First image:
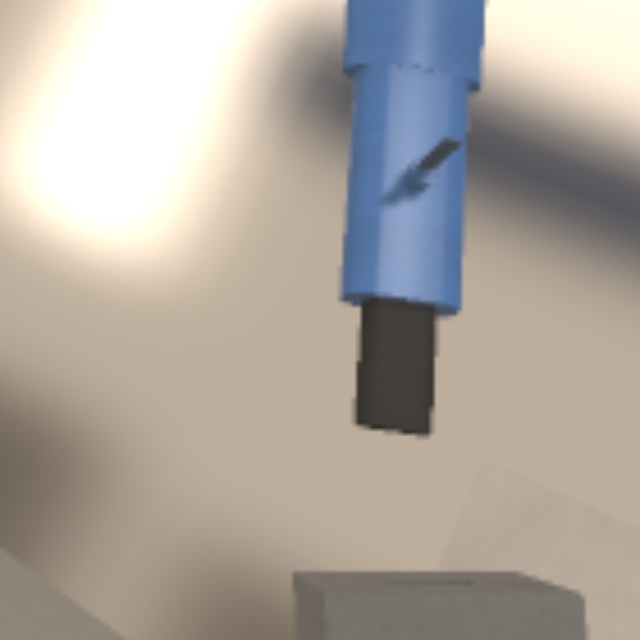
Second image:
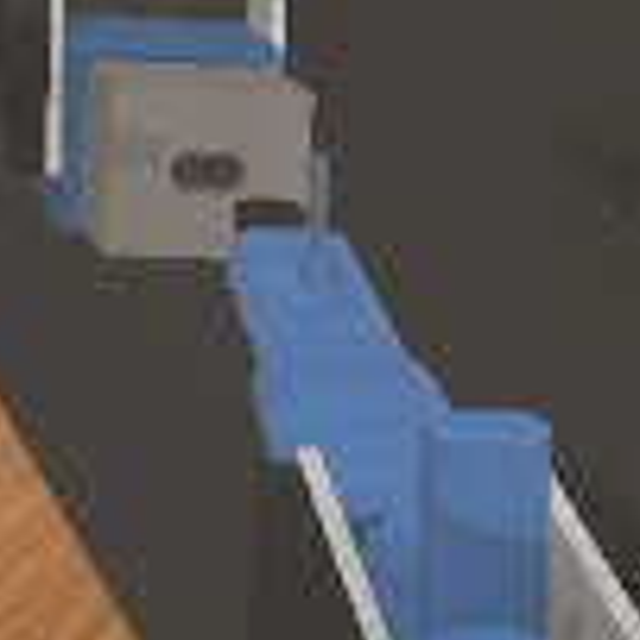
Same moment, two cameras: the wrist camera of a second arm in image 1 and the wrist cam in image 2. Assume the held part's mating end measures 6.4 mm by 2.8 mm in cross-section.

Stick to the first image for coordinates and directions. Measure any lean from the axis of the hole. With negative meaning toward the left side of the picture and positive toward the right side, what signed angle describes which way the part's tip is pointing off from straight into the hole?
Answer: -6°
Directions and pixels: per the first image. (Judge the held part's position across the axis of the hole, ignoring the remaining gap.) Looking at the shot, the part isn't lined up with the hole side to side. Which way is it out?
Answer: Left
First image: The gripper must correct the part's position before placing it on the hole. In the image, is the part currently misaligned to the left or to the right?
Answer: To the left
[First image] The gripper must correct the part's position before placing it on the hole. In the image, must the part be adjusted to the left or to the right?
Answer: To the right
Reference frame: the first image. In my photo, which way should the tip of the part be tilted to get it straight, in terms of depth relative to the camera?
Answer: Away from the camera
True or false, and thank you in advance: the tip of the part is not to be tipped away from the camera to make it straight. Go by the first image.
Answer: False
